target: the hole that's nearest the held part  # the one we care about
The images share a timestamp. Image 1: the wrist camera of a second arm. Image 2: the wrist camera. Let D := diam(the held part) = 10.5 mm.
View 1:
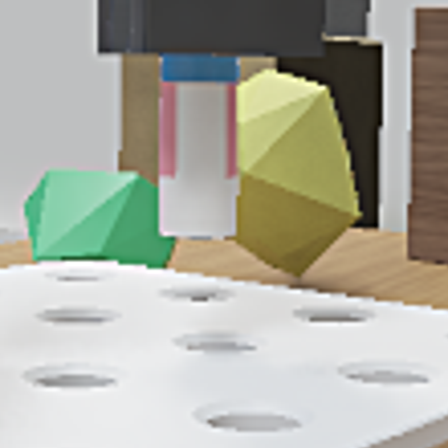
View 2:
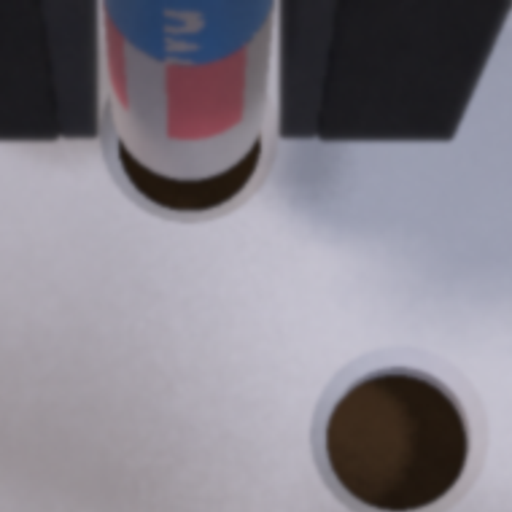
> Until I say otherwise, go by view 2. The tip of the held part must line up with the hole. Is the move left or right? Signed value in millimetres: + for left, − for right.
-0.1
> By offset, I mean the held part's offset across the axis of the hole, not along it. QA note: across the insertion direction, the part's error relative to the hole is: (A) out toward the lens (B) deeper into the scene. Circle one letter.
A
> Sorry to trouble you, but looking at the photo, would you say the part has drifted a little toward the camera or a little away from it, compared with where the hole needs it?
toward
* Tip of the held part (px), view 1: (197,234)
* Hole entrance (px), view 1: (219,341)
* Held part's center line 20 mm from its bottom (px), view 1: (199,85)
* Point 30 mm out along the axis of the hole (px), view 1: (222,121)
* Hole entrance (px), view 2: (189,133)
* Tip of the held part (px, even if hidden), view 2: (188,104)
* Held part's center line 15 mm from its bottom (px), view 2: (188,14)
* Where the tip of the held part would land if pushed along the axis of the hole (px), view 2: (188,177)
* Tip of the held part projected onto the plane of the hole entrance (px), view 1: (196,342)
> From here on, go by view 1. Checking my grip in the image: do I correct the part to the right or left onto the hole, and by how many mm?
Right, 3.2 mm
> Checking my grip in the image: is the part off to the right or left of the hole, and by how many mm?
Left, 3.2 mm
